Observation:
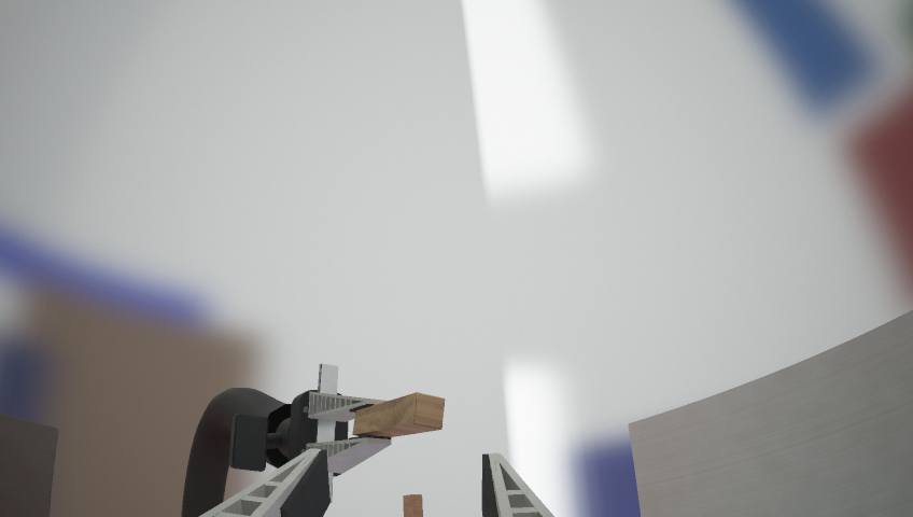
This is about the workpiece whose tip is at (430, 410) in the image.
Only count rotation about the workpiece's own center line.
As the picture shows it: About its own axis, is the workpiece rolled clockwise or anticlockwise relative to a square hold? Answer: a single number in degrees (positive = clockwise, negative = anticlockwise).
6
